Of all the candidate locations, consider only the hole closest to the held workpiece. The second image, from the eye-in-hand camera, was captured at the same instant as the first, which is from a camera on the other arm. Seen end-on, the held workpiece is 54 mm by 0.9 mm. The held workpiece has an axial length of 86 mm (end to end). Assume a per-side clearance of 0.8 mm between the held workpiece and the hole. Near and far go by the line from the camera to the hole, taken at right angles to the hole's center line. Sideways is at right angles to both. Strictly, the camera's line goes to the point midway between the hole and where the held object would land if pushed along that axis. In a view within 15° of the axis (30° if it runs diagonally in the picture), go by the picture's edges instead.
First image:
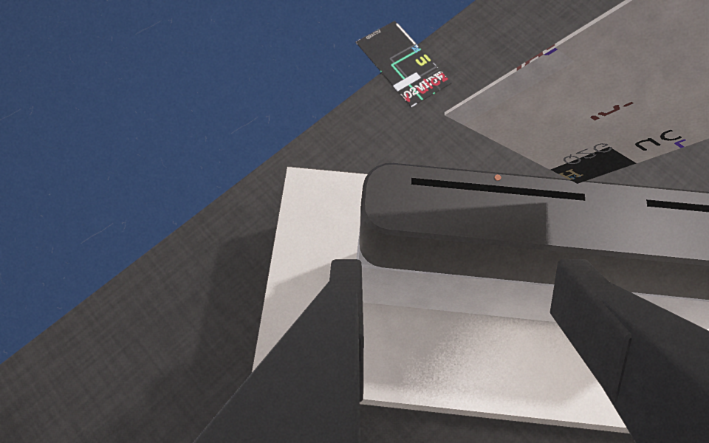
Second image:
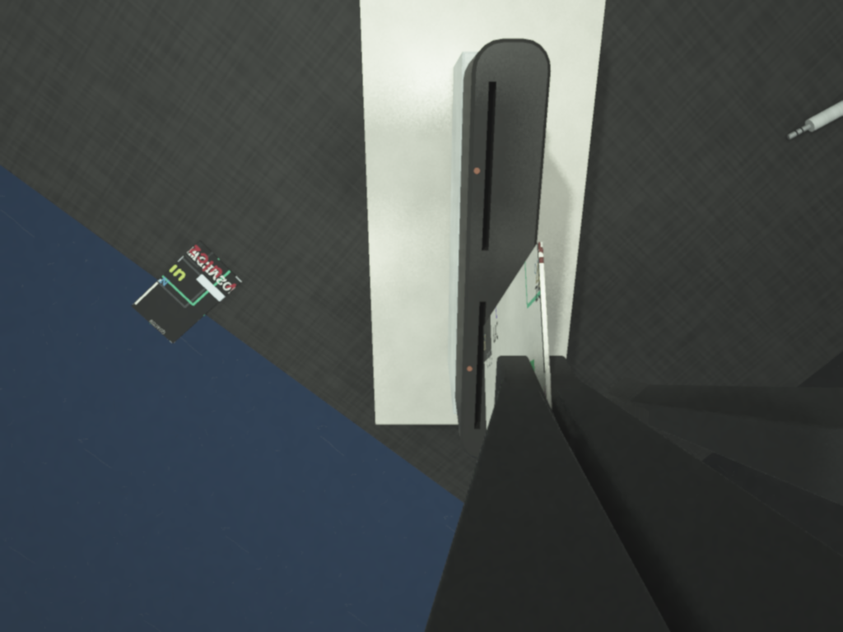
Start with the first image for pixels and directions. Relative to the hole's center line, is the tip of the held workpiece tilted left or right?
Left
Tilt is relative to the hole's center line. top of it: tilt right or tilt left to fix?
left
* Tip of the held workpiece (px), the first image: [516, 151]
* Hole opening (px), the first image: [497, 189]
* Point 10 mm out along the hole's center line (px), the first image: [506, 174]
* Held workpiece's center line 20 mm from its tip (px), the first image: [582, 121]
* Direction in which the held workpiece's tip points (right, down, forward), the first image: [-0.55, 0.25, 0.80]
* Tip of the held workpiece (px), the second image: [487, 401]
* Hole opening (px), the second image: [479, 368]
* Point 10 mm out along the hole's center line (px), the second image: [482, 380]
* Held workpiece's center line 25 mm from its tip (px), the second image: [498, 397]
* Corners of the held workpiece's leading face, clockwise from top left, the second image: [483, 330], [486, 330], [490, 478], [487, 478]
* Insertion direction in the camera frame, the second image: [0.00, -0.35, 0.94]
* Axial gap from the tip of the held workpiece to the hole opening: 24 mm
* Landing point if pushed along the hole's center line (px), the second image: [479, 371]
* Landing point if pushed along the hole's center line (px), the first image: [493, 188]
